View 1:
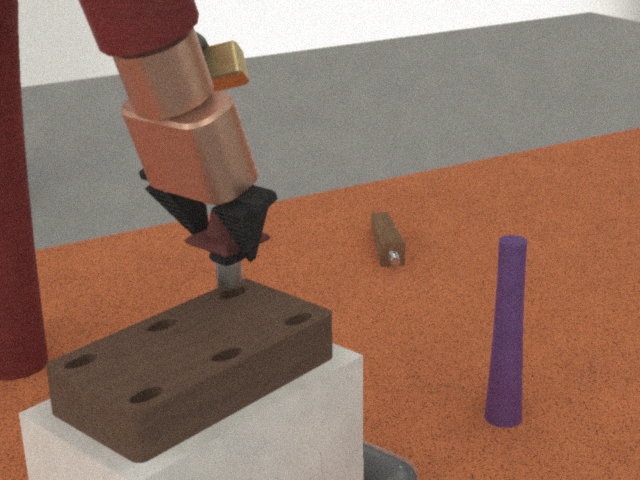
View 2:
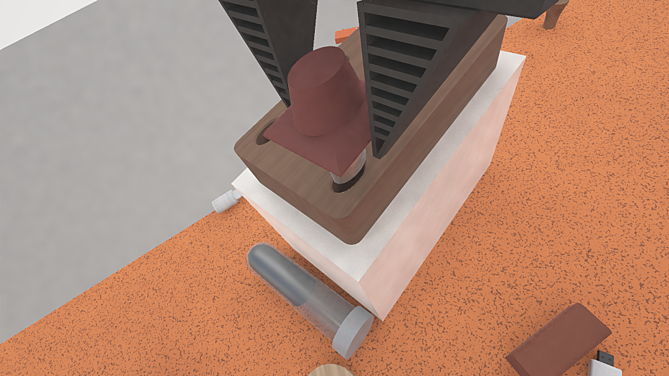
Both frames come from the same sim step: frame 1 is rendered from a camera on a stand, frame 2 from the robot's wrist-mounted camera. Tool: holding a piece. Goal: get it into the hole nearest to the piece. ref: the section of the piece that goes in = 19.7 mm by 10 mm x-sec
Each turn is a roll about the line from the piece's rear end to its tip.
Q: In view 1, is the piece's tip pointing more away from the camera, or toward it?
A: away

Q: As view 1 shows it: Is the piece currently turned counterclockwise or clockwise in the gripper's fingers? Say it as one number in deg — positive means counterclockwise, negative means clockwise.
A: 0
